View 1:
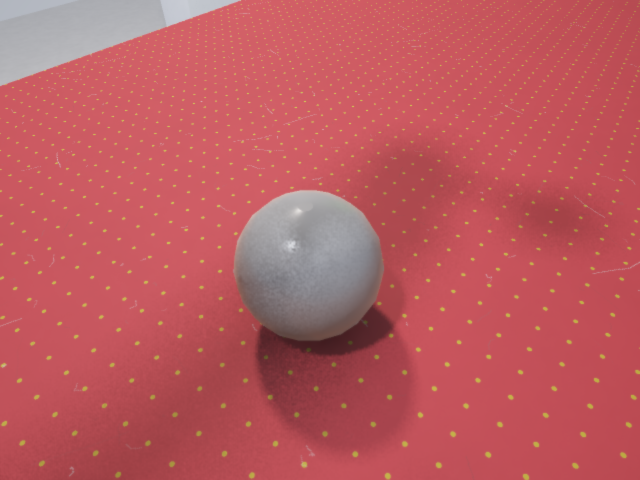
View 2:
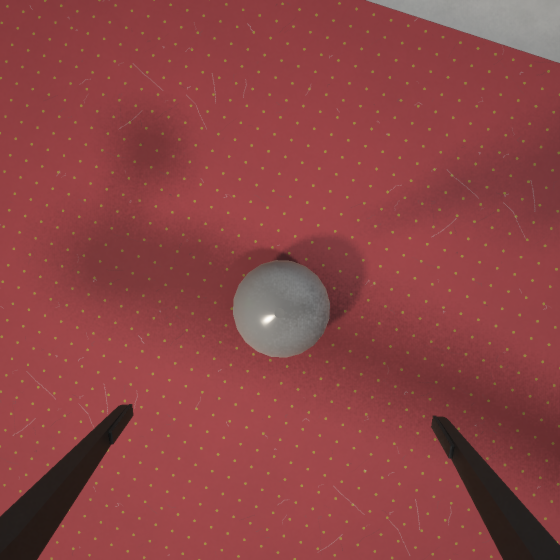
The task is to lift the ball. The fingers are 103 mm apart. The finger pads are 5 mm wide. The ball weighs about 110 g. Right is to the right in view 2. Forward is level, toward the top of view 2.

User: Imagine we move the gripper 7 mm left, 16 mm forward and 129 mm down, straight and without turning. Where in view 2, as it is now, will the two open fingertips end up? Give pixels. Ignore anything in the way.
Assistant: [204, 320] and [349, 325]

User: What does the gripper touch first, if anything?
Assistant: Nothing

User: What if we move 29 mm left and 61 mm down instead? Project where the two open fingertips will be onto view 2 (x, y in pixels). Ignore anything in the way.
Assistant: [130, 366] and [327, 372]

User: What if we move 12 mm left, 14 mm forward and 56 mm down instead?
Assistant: [159, 340] and [363, 346]
